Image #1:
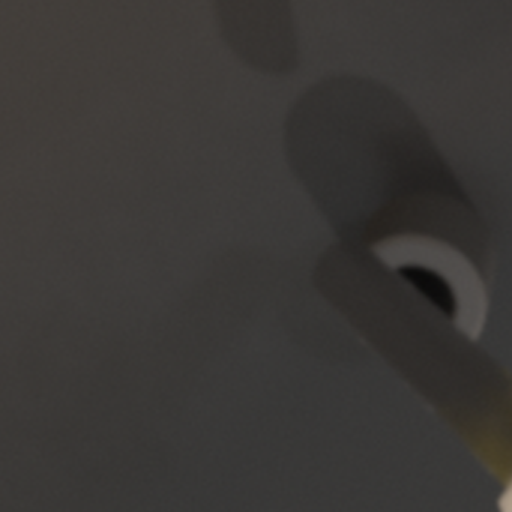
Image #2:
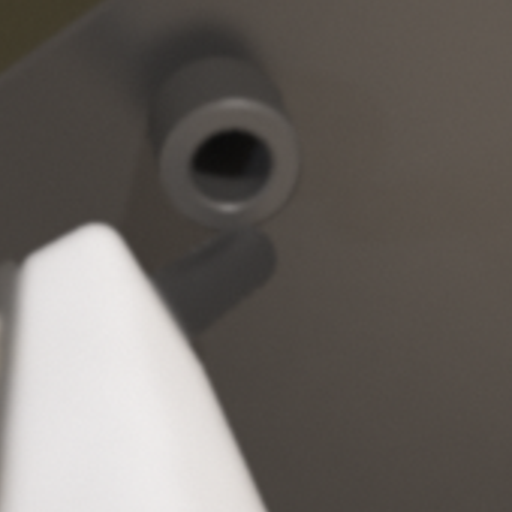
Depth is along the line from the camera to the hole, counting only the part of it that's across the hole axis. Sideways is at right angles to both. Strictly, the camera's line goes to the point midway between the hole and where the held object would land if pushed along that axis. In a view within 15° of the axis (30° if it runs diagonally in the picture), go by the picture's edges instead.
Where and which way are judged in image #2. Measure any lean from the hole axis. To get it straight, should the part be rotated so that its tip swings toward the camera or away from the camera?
Toward the camera
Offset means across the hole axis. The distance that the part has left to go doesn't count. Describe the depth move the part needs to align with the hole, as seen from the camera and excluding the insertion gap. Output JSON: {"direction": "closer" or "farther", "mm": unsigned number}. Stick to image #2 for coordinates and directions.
{"direction": "closer", "mm": 5}
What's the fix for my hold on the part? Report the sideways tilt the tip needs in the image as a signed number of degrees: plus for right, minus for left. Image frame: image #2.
-16.4°
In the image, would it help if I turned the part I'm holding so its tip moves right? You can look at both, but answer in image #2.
No
